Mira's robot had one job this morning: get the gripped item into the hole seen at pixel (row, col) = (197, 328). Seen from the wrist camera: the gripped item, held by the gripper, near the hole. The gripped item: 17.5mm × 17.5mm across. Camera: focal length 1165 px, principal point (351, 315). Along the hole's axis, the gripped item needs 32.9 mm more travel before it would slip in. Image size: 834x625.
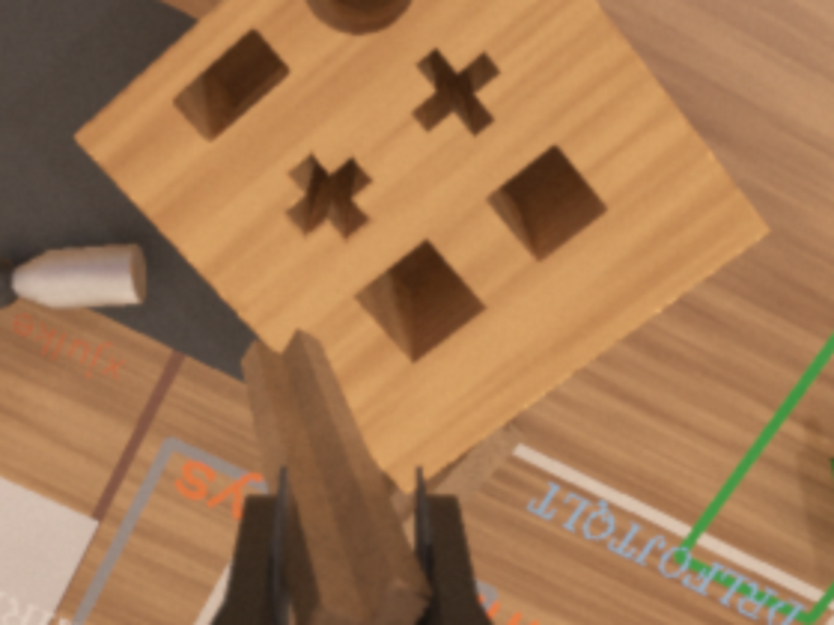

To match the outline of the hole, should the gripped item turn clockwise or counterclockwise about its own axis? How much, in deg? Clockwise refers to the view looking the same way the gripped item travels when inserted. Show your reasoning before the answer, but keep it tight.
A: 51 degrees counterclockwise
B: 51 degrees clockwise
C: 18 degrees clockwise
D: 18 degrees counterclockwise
Across its tip, its midline runs from (264, 404) to (306, 335)
Matched to the hole, that would run from (255, 396) to (316, 342)
So it's rolled about 18° counterclockwise
=> C

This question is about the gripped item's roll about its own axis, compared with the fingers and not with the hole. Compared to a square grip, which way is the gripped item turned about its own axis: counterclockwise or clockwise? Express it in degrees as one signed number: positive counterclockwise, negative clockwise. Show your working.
Across its tip, its midline runs from (264, 404) to (306, 335)
Square in the fingers, that would run from (286, 408) to (285, 330)
So it's rolled about 31° clockwise
=> -31

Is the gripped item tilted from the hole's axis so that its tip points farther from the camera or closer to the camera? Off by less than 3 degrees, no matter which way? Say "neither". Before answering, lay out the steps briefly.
Tip at (285, 369)
50 mm back along its center line: (317, 469)
If it were straight, that would be at (256, 494)
The difference has a component of 34.1 px closer to the camera
At about 5.59 px/mm, that's 34.1 / 5.59 = 6.1 mm
Its back end leans asin(6.1 / 50) = 7° that way, so its tip points farther from the camera
=> farther

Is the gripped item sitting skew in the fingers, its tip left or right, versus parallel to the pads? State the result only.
left

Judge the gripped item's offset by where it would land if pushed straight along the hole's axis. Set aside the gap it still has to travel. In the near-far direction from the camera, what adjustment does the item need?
Move it nearer the camera.

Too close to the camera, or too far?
Too far.

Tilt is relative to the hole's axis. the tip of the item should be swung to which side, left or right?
right

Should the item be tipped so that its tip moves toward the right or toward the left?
Its tip should move toward the right.

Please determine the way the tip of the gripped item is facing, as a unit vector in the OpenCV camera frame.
[-0.15, -0.27, 0.95]

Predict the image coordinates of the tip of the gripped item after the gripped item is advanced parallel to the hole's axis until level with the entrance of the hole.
(299, 312)
